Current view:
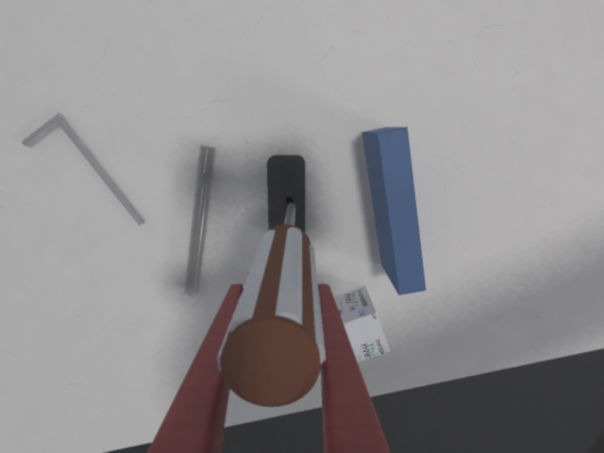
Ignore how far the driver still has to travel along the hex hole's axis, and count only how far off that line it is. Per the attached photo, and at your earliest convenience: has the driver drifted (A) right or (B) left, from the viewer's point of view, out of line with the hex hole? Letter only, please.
A
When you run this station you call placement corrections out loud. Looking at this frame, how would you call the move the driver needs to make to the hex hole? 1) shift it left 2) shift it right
1
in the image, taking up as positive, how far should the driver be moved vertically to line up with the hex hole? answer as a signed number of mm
+2.6 mm
